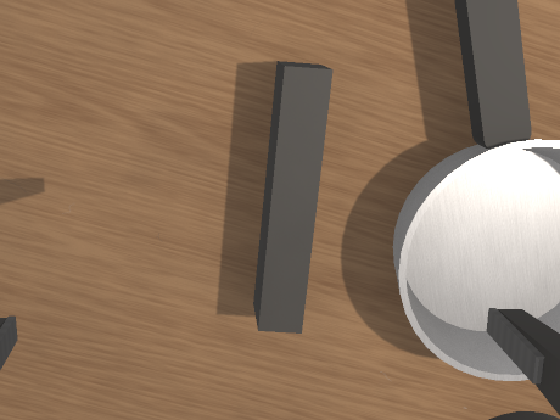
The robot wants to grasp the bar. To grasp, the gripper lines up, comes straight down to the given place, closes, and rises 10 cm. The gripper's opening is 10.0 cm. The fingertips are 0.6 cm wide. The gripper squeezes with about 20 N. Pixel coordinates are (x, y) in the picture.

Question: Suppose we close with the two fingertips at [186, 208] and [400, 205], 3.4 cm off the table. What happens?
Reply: The fingers miss it, and close on air.
